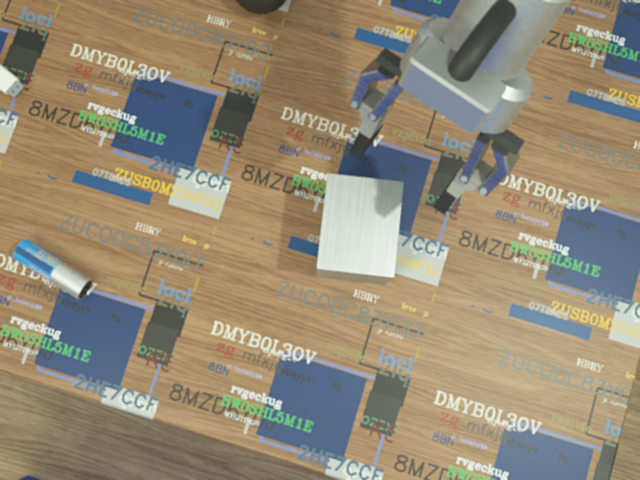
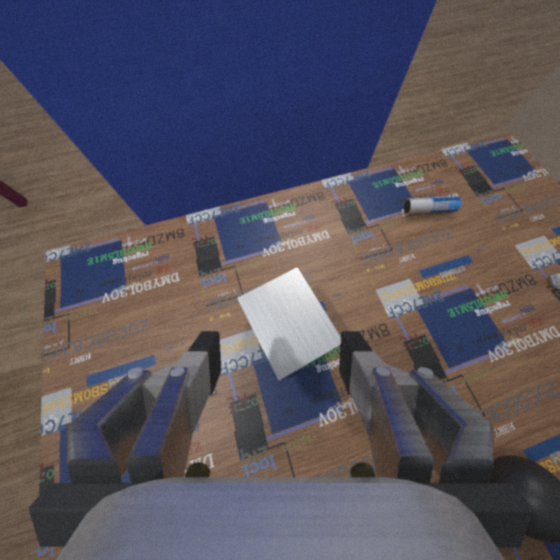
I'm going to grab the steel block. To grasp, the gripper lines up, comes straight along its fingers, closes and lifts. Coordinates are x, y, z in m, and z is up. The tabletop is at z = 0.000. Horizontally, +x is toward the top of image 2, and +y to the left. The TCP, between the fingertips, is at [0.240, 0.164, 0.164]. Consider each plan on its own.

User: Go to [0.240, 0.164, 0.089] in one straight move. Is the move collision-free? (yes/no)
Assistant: yes

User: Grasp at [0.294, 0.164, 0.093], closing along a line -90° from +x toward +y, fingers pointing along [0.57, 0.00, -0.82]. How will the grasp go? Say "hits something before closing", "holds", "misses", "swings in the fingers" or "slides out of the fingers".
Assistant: misses

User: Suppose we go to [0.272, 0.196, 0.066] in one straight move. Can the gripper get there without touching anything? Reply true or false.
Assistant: false

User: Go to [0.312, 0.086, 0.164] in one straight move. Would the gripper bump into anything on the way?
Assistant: No.
